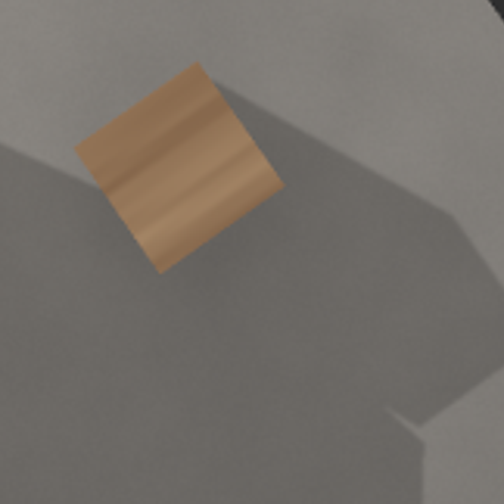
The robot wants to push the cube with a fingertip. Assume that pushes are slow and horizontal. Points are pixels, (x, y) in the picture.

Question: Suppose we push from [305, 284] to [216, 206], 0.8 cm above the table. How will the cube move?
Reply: It slides along with almost no turn.
